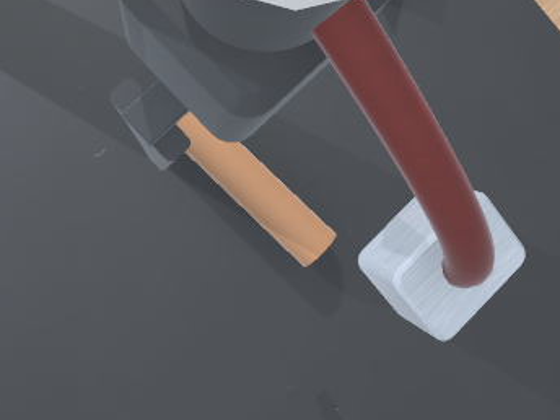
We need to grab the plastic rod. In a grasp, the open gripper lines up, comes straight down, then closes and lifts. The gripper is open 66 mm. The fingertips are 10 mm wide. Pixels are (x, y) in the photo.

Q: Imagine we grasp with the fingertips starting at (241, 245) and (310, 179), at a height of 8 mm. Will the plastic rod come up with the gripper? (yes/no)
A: yes
